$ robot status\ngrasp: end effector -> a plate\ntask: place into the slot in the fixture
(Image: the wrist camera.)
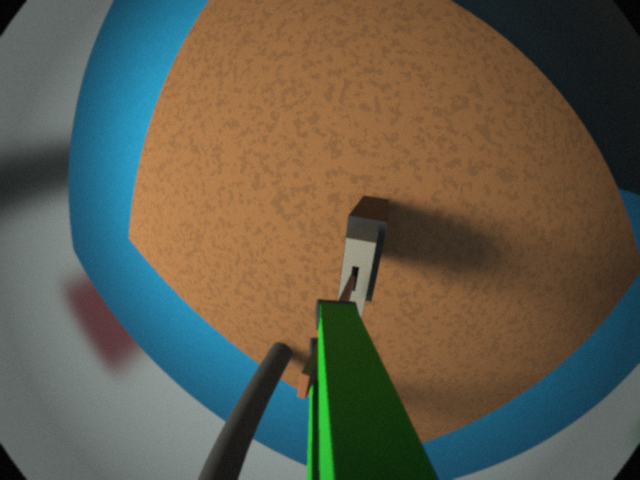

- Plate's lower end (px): (350, 287)
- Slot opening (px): (353, 278)
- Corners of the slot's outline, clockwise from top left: (352, 265), (359, 267), (355, 291), (348, 290)
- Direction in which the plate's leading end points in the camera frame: [0.32, -0.32, 0.89]
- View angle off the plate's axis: 32 degrees
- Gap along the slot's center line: 9.4 mm
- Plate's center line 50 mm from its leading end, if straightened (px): (331, 337)
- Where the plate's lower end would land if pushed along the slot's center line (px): (352, 280)
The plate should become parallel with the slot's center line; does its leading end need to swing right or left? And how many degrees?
Left, 2 degrees
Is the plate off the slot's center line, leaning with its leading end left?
No
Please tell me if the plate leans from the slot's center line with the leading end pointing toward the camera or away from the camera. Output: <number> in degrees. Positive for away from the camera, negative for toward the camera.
0
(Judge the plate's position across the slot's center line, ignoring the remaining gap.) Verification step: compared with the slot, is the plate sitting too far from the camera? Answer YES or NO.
YES
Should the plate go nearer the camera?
Yes
